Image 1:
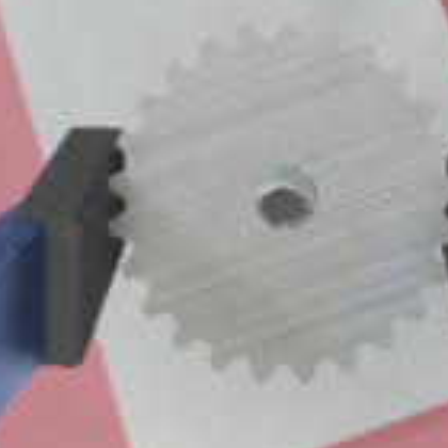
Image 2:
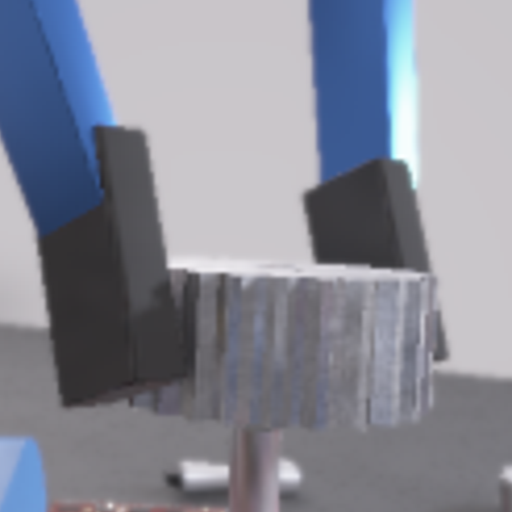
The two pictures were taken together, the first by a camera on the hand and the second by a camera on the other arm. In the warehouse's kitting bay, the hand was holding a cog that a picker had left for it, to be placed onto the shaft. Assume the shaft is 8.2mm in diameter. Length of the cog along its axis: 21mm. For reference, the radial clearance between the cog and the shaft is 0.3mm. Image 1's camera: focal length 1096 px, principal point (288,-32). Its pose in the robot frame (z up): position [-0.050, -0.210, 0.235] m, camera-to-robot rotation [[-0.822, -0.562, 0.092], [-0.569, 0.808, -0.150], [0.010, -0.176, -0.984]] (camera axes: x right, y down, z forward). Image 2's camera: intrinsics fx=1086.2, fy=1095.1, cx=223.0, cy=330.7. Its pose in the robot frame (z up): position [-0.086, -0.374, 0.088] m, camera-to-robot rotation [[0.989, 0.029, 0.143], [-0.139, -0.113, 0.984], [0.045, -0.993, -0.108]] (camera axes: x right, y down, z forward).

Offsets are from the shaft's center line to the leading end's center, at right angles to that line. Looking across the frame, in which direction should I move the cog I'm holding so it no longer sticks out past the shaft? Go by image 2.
To the left.

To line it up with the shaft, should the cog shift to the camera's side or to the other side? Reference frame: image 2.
the other side

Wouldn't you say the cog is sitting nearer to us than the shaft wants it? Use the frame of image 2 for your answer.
Yes
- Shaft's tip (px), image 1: (282,213)
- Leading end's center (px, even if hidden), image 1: (285,193)
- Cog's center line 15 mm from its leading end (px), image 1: (285,196)
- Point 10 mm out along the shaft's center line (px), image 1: (282,216)
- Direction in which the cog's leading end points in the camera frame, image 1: [-0.01, 0.18, 0.98]
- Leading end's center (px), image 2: (271,398)
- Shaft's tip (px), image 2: (257,426)
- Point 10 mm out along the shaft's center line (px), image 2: (260,364)
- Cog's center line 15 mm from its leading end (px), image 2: (276,303)
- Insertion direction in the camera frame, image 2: [-0.05, 0.99, 0.11]
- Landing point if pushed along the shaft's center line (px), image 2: (270,430)
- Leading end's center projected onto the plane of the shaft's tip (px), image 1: (284,192)

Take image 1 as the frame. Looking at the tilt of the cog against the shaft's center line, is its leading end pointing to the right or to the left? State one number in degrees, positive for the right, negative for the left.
0
